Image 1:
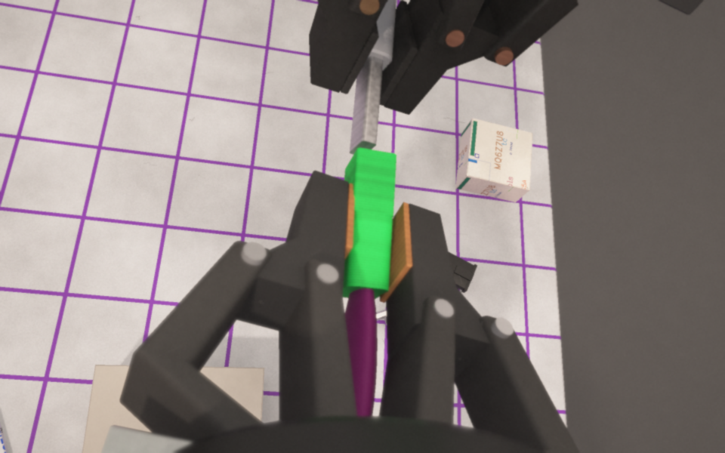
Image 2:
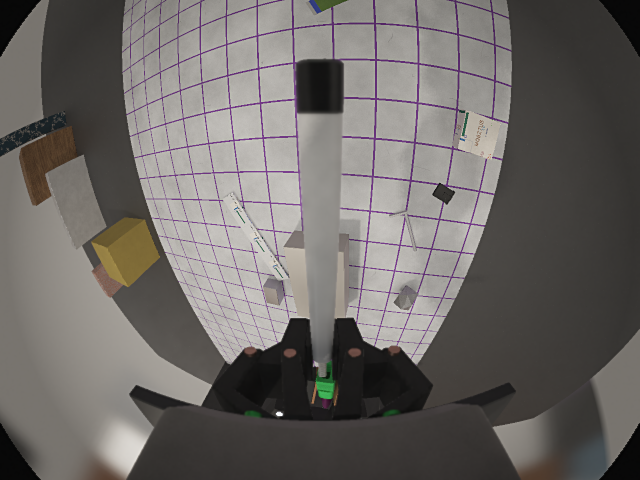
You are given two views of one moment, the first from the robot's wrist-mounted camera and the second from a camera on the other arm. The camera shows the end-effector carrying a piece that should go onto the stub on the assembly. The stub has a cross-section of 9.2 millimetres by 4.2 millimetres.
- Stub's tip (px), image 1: (362, 148)
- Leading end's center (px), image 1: (369, 161)
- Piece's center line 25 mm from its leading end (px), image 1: (363, 253)
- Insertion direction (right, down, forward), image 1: [0.08, -0.95, 0.31]
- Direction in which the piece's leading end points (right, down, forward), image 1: [0.06, -0.96, 0.29]
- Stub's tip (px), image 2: (322, 369)
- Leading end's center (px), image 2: (326, 371)
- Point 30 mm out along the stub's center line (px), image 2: (322, 385)
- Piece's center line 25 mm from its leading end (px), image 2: (327, 383)
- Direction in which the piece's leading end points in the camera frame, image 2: [-0.03, -0.81, -0.59]
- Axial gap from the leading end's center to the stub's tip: 2.9 mm
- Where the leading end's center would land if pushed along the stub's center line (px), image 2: (326, 369)
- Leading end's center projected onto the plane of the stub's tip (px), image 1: (370, 151)
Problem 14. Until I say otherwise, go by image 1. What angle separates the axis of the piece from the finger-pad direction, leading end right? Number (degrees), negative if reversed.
-8.7
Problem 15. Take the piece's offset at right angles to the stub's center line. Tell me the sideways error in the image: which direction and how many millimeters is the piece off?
Right, 2.2 mm
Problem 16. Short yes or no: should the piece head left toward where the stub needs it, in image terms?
Yes
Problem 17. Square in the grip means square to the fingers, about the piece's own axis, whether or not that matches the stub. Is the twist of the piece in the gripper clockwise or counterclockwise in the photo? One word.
counterclockwise
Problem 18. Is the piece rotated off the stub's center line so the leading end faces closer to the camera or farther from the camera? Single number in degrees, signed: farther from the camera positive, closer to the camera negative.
-1.3
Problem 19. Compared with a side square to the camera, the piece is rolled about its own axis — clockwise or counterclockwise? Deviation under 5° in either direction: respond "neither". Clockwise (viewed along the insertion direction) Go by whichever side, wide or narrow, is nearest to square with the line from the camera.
Clockwise
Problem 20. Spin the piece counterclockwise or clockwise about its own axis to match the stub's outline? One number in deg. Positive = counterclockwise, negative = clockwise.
-10.9
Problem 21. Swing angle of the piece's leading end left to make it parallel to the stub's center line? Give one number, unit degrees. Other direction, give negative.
-0.9
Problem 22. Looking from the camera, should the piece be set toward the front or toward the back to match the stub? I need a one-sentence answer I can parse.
It should be set toward the front.
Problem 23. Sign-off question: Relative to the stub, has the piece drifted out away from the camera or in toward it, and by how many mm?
Out away from the camera, 1.2 mm
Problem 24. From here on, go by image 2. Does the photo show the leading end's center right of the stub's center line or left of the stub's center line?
Right
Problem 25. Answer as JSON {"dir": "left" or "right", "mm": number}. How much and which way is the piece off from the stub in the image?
{"dir": "right", "mm": 2.5}
